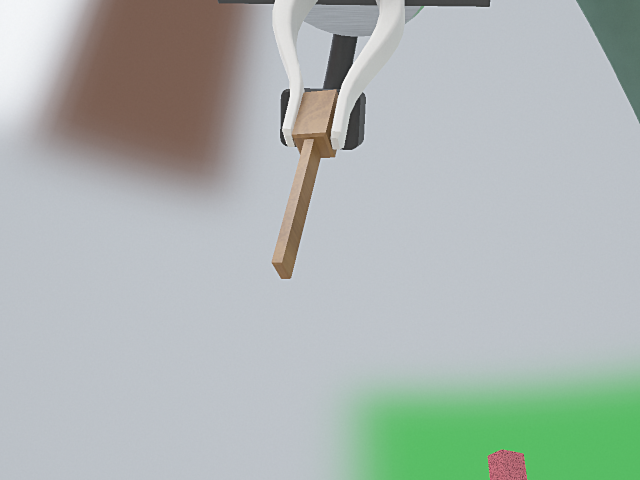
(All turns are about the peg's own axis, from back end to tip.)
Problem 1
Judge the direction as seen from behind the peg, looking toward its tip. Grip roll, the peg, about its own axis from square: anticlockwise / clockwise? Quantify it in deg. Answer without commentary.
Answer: clockwise, 9 degrees
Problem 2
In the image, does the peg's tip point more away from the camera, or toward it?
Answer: toward
